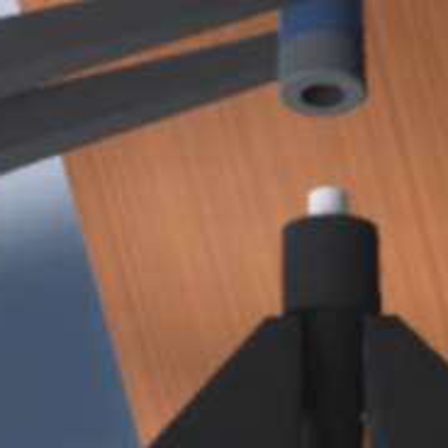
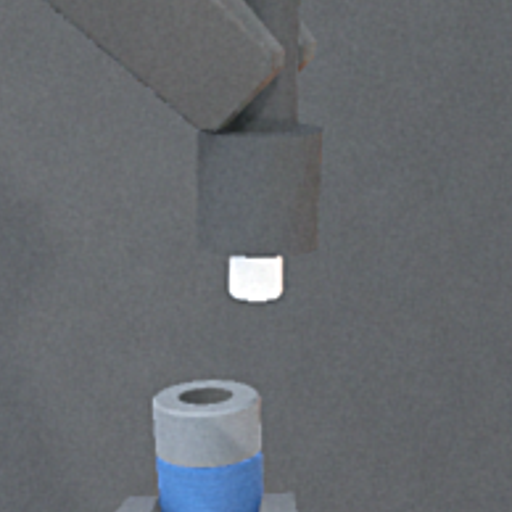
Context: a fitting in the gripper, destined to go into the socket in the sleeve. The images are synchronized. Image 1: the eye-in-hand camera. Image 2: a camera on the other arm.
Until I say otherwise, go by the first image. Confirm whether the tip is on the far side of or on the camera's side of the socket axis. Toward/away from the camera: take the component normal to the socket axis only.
Far side
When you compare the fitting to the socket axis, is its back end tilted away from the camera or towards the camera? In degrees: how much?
Away, 4 degrees
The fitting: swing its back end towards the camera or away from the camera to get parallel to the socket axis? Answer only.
Towards
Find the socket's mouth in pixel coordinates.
[322, 96]
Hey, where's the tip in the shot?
[329, 194]
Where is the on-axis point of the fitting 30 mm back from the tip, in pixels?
[333, 411]
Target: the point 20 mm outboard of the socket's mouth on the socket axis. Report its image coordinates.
[325, 225]
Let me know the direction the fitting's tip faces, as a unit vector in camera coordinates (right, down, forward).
[0.00, -0.90, 0.43]
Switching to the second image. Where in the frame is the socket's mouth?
[205, 395]
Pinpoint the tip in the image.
[255, 293]
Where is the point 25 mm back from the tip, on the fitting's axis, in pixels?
[260, 58]
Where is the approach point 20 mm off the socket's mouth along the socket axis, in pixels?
[195, 223]
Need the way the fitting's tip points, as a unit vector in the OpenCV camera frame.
[-0.01, 0.92, 0.39]
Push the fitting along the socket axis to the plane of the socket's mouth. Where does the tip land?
[260, 396]
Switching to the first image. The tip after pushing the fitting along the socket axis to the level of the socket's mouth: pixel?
[327, 119]
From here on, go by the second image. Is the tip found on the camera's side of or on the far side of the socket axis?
Camera's side
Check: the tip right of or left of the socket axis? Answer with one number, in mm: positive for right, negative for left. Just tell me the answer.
6.3
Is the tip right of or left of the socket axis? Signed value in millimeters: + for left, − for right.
-6.3
